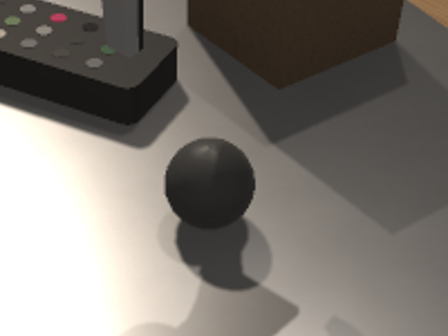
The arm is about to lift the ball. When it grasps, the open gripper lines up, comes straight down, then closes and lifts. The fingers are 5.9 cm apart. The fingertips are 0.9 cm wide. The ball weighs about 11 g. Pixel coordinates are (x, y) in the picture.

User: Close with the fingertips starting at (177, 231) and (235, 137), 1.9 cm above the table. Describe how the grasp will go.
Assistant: It's held firmly, and lifts cleanly.
